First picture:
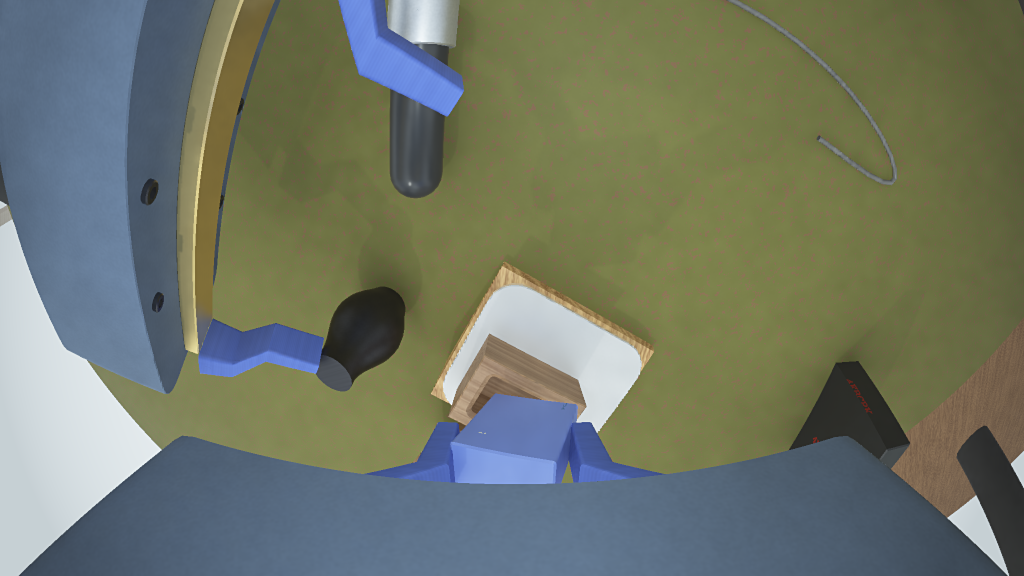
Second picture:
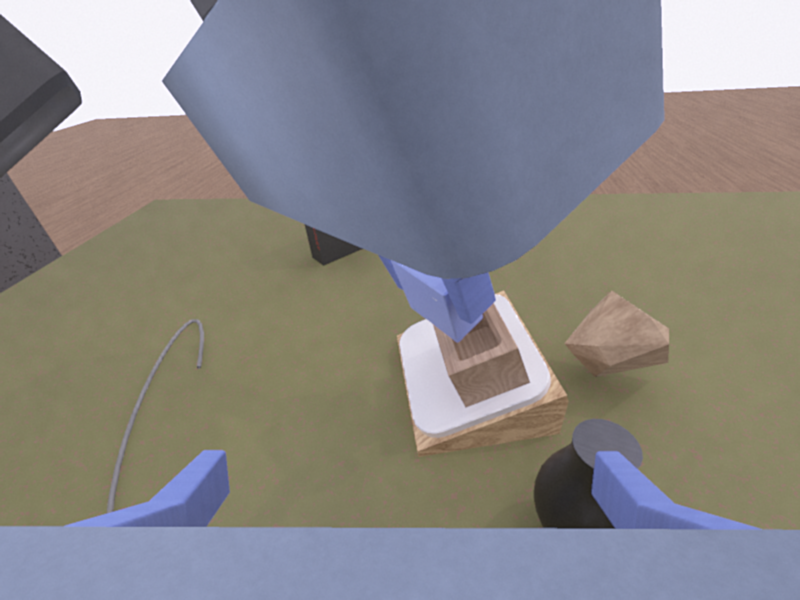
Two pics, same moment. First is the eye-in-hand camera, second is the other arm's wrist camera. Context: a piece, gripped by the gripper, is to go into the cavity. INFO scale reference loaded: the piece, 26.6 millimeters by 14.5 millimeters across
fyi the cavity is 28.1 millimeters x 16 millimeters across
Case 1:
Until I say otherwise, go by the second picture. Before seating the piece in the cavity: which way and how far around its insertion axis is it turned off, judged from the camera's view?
counterclockwise 30°
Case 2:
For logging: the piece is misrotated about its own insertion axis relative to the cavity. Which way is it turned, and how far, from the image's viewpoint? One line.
counterclockwise 30 degrees
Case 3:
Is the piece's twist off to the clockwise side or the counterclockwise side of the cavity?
counterclockwise
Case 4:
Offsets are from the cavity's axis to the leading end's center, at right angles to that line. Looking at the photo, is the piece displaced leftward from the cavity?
Yes
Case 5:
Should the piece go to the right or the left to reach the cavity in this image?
The right
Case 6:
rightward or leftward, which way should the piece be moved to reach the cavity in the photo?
rightward
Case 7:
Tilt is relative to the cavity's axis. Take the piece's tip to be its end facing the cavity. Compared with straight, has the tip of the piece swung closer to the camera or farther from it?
farther
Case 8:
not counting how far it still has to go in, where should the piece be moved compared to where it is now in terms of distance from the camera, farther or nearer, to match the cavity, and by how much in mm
nearer, 3.2 mm
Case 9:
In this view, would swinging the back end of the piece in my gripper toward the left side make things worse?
No
